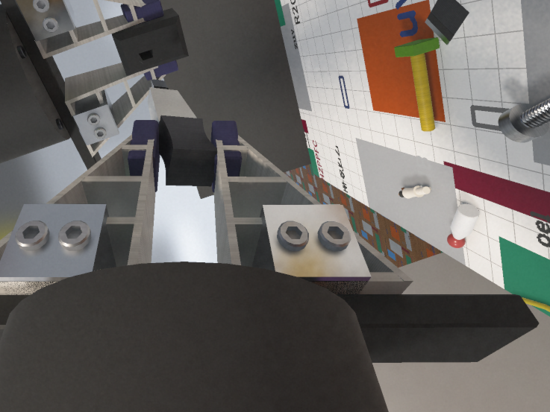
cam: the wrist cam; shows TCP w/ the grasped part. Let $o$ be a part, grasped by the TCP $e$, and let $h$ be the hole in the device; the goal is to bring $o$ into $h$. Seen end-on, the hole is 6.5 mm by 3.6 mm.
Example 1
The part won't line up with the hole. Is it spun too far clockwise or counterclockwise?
It's spun 26° too far clockwise.
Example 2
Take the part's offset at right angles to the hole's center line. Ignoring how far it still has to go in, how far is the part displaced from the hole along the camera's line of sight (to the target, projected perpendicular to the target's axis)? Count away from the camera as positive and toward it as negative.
+6.9 mm
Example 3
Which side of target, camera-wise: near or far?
Far.
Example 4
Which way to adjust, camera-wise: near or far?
Near.
